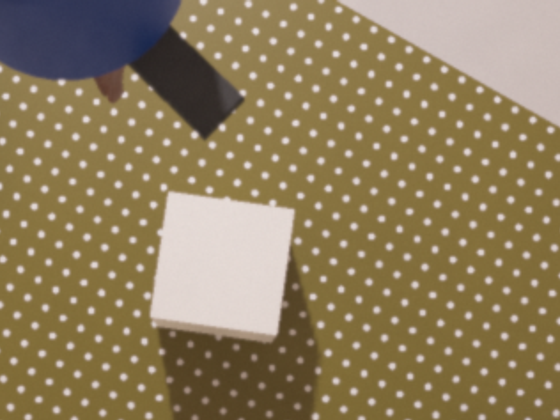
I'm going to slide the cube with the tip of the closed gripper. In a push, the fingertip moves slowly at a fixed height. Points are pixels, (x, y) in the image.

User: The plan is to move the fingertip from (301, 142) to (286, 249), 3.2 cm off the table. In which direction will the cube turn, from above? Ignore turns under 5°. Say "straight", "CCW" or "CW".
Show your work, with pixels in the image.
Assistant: In the image, it goes mostly down.
The center of mass is at (222, 270).
The push's line passes right of the center of mass.
Pushing down, right of the center of mass, turns it clockwise.
Answer: CW
